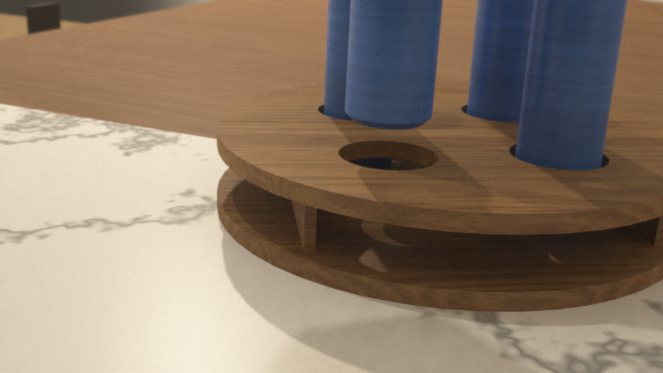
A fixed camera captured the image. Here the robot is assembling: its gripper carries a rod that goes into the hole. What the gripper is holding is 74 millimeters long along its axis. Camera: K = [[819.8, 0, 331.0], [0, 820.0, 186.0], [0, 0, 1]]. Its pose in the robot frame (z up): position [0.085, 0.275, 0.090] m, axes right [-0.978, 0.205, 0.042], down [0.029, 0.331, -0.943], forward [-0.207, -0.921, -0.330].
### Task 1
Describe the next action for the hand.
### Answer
It's lined up and straight, so push it straight in.
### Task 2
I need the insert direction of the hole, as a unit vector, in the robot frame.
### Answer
[0.00, 0.00, -1.00]
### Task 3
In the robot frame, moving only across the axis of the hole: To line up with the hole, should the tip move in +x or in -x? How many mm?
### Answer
-x, 0.8 mm
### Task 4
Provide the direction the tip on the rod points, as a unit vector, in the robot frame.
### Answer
[0.01, 0.00, -1.00]
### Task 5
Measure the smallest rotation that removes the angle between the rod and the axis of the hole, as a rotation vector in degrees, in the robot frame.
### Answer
[0, 0, 0]
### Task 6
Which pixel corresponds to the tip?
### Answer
x=387, y=119
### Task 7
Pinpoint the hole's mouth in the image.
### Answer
x=388, y=154
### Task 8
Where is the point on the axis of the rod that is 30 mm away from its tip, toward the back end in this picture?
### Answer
x=396, y=7
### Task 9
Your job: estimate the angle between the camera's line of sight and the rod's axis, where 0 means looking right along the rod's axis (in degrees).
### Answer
75°
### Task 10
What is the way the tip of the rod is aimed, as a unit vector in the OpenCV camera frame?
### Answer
[-0.05, 0.94, 0.33]
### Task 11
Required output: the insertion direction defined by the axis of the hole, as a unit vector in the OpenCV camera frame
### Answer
[-0.04, 0.94, 0.33]
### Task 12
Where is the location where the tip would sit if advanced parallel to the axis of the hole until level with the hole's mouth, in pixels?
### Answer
x=385, y=154
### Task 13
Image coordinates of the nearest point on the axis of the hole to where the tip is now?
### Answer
x=390, y=120
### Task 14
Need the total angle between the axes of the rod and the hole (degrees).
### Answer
0°
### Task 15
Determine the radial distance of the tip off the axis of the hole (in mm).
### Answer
0.8 mm
